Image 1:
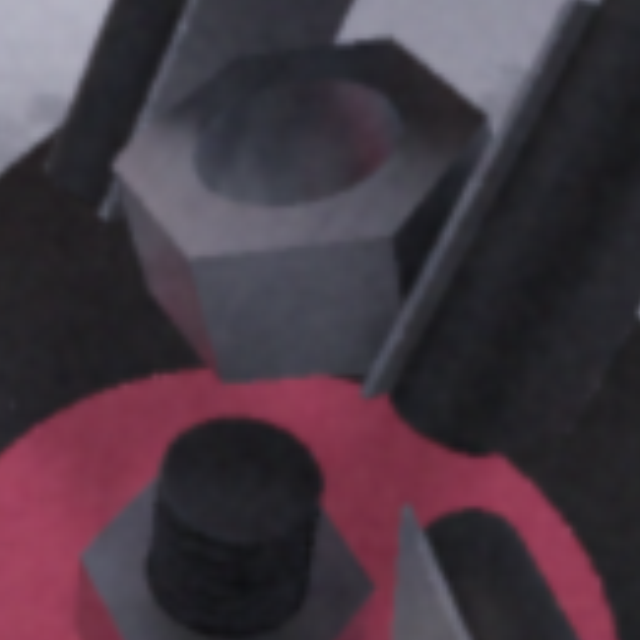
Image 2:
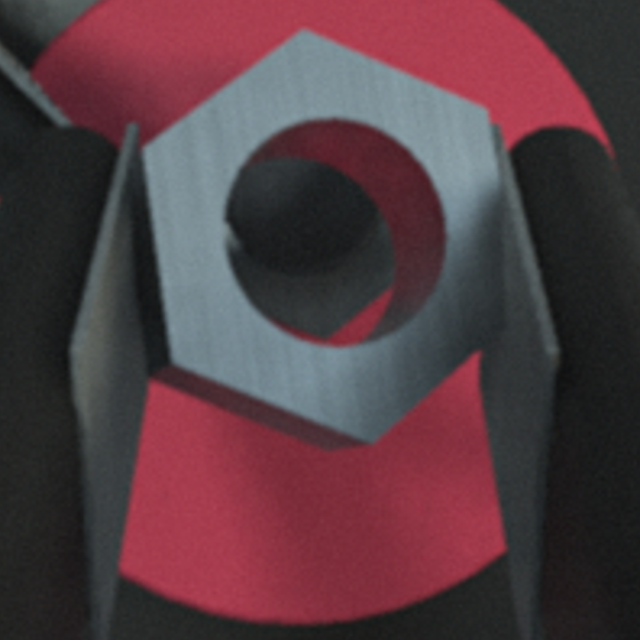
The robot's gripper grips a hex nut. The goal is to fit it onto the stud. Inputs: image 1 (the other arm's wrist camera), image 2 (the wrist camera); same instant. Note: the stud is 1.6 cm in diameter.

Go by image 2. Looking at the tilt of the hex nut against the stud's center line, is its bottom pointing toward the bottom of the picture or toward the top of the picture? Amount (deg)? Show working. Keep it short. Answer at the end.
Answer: Bottom at [295, 259]
10 mm back along its center line: [325, 238]
If it were straight, that would be at [293, 260]
The difference has a component of 21.6 px toward the top of the picture
At about 13.97 px/mm, that's 21.6 / 13.97 = 1.5 mm
Its top leans asin(1.5 / 10) = 9° that way, so its bottom points toward the bottom of the picture
=> Down, 9 degrees
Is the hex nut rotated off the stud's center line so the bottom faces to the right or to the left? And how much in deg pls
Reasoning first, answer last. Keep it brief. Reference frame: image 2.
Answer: Bottom at [295, 259]
10 mm back along its center line: [325, 238]
If it were straight, that would be at [293, 260]
The difference has a component of 31.2 px to the right
At about 13.81 px/mm, that's 31.2 / 13.81 = 2.3 mm
Its top leans asin(2.3 / 10) = 13° that way, so its bottom points to the left
=> Left, 13 degrees
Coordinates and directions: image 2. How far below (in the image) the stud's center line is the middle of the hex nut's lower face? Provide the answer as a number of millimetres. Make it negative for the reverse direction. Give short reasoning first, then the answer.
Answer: Bottom at [295, 259], stud at [303, 188]
Gap along the axis ≈ 21.4 mm
Pushed straight on, it lands at [298, 257]
Its miss has a component of 69.1 px toward the bottom of the picture
Scale that way ≈ 11.0 px/mm
Offset = 69.1 / 11.0 = 6.3 mm
=> 6.3
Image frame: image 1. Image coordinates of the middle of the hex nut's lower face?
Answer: [320, 272]
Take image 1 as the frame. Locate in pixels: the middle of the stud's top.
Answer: [241, 474]
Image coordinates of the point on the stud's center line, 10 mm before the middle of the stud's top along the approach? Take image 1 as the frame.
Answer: [252, 400]
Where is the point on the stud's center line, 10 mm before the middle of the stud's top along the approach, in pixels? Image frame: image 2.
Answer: [302, 184]
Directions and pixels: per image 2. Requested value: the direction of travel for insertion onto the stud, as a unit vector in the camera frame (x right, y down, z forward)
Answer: [0.00, 0.12, 0.99]
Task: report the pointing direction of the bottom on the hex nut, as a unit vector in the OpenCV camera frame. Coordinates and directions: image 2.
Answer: [-0.23, 0.26, 0.94]
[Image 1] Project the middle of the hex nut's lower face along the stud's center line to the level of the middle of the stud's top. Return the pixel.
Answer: [289, 442]
